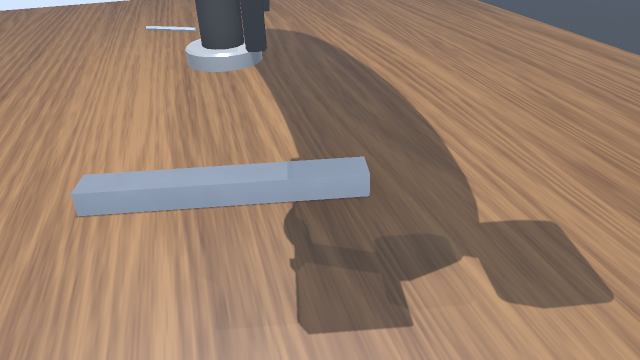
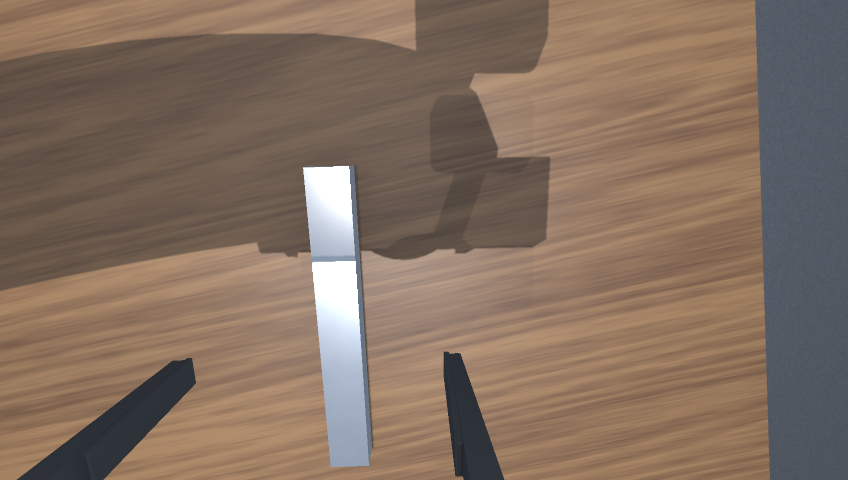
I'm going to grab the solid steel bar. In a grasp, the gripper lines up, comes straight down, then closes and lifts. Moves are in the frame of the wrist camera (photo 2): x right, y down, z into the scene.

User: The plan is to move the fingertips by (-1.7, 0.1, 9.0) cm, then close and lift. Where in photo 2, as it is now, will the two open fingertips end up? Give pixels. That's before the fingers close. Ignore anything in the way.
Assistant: (259, 318) and (406, 315)

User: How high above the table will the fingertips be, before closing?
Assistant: 2.6 cm

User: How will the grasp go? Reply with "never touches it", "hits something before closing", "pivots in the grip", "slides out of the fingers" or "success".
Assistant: never touches it

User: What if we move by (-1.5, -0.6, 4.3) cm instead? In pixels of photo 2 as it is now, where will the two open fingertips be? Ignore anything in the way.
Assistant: (219, 324) and (405, 319)

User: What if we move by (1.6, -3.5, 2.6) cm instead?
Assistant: (274, 260) and (481, 255)
